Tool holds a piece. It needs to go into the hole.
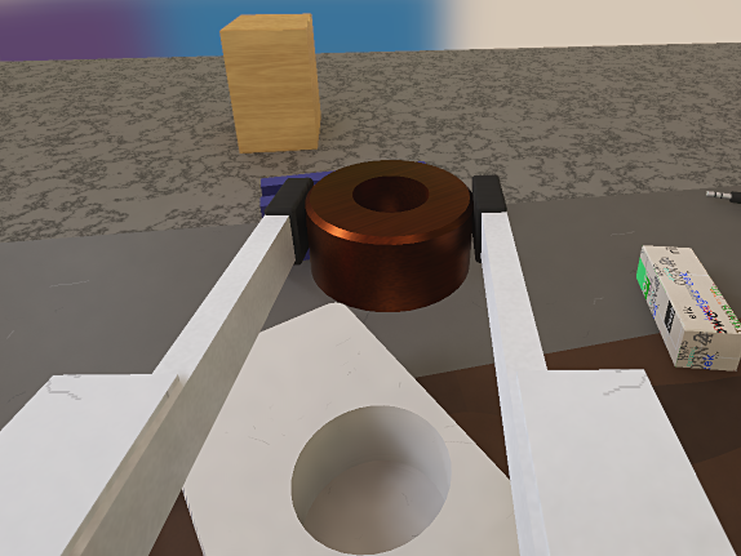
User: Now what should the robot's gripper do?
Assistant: Tilt the piece's top 3° away from the viewer, pivoting on its lower end. Move the piece 6.7 mm to the left and 18.2 mm toward the viewer. Then push it straight in.
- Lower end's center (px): [391, 258]
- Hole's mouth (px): [372, 469]
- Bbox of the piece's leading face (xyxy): [310, 218, 469, 312]
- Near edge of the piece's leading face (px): [396, 312]
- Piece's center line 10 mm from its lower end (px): [391, 221]
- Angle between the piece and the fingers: 86°
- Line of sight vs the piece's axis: 54°
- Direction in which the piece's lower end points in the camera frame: [-0.04, 0.89, 0.45]
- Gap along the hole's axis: 45.1 mm
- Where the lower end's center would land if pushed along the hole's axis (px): [396, 403]
